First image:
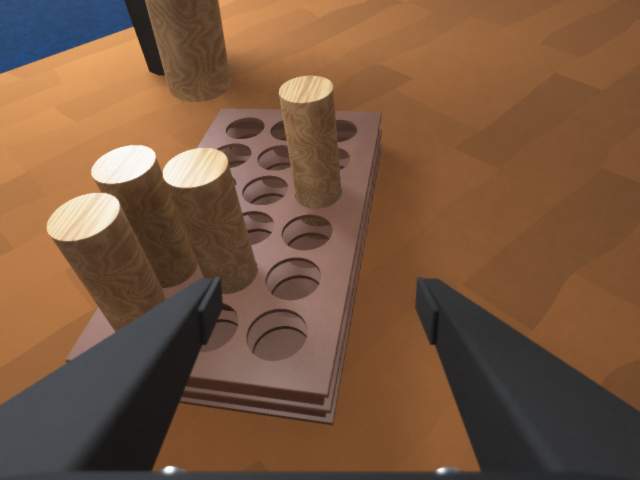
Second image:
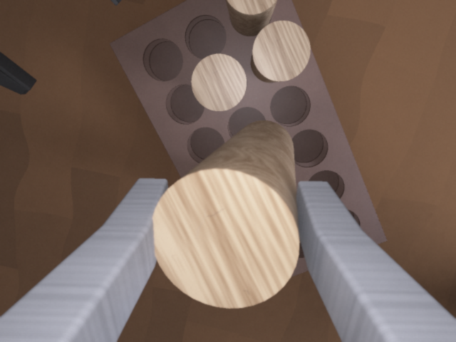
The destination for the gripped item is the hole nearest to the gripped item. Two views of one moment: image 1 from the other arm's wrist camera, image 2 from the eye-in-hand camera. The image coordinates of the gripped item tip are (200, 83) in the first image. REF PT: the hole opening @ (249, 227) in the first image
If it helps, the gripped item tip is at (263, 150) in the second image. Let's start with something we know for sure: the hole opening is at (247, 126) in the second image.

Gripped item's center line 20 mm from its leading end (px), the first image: (191, 41)
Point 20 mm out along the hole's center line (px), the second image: (247, 130)
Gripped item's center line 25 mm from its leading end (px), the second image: (258, 161)
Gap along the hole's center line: 86.4 mm
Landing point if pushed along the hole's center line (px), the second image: (257, 126)
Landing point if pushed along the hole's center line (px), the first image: (239, 223)
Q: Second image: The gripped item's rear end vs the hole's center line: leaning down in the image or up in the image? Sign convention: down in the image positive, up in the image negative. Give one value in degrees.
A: -1.0
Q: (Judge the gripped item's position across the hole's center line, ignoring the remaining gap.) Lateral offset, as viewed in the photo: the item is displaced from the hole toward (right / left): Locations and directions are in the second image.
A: Right
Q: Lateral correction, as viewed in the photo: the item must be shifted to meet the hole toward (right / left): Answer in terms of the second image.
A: Left
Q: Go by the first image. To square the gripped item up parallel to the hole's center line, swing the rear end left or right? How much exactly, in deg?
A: Left, 3.6 deg
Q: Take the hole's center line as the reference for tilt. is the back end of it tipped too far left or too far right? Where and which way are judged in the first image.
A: right
